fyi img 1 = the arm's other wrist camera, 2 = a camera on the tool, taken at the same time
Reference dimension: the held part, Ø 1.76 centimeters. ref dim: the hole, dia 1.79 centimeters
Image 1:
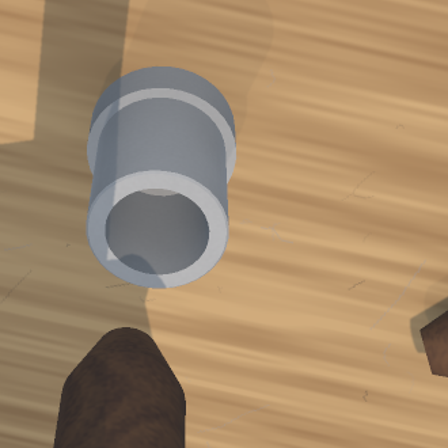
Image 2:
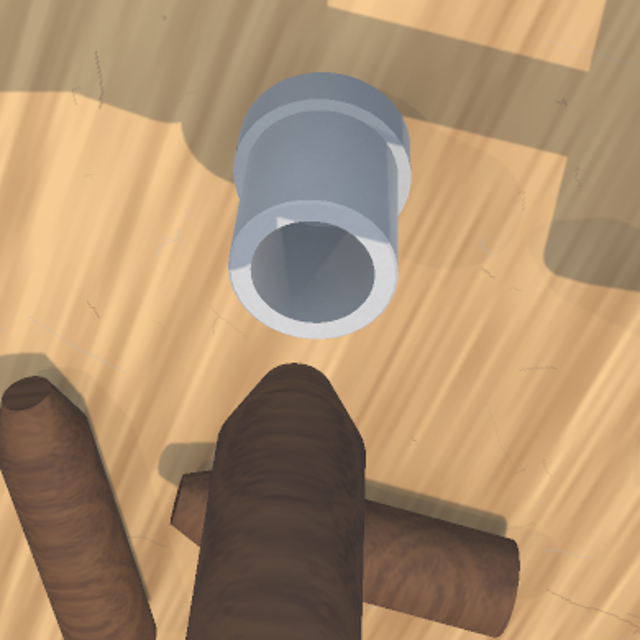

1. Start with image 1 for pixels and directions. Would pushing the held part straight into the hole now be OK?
Not yet. Move the held part 3 mm right and 1 mm towards the camera. Then slide it straight in.
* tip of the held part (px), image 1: [127, 351]
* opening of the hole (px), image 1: [156, 232]
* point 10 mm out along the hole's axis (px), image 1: [155, 268]
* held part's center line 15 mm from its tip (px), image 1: [121, 425]
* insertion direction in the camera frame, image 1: [0.08, -0.44, 0.89]
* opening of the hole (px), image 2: [312, 273]
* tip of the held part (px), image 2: [296, 391]
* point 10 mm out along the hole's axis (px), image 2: [308, 316]
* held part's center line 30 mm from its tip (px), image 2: [278, 587]
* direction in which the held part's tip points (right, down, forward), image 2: [0.08, -0.44, 0.90]
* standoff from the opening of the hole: 29 mm
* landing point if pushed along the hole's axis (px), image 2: [310, 252]
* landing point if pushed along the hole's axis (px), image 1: [136, 235]
